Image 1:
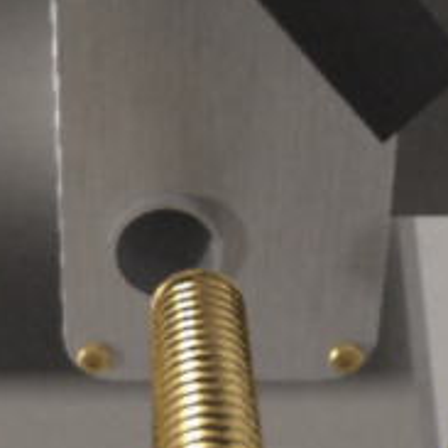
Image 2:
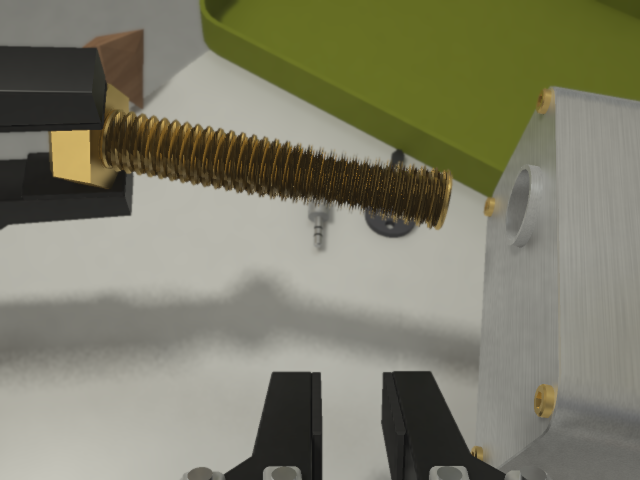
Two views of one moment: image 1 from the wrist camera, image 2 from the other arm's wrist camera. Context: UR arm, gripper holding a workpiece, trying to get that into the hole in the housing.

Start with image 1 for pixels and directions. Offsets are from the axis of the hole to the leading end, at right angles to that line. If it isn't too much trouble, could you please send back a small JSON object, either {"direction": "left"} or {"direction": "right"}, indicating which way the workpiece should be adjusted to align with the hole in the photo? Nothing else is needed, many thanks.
{"direction": "left"}

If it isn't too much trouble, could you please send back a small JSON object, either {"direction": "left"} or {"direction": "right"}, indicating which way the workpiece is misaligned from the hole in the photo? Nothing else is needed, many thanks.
{"direction": "right"}

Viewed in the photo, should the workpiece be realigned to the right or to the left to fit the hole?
Left

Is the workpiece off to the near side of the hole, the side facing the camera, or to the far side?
far
